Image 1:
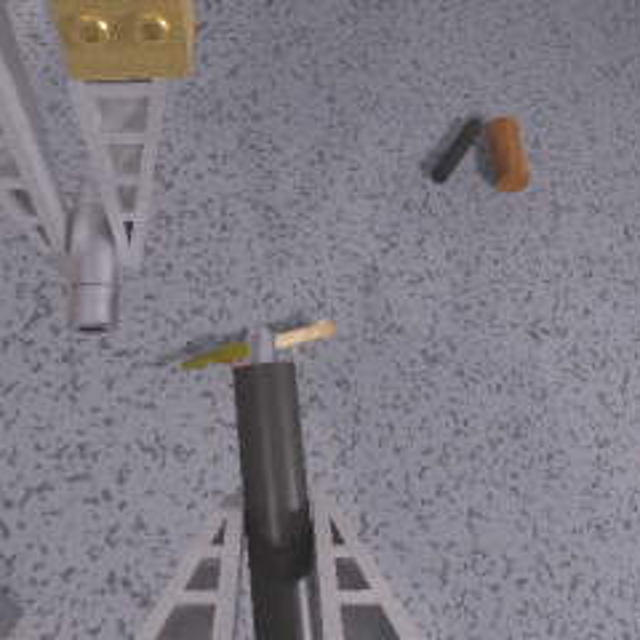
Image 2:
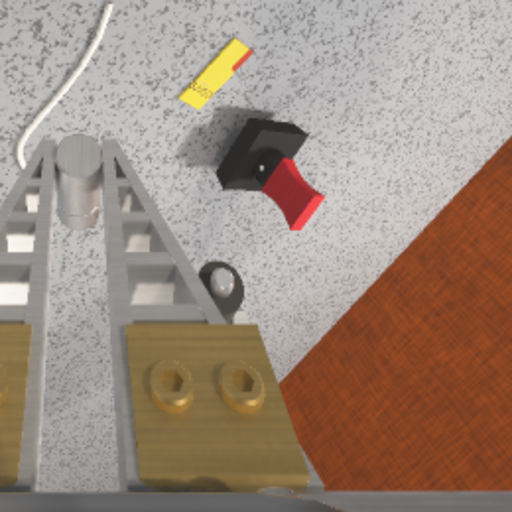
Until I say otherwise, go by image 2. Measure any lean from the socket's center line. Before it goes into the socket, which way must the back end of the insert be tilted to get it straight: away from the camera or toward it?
The back end must be tilted 5° toward the camera.
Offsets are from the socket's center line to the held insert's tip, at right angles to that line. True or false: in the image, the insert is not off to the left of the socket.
True
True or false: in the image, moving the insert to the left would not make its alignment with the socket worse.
True
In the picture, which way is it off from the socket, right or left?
right
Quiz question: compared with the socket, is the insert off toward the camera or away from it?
Toward it
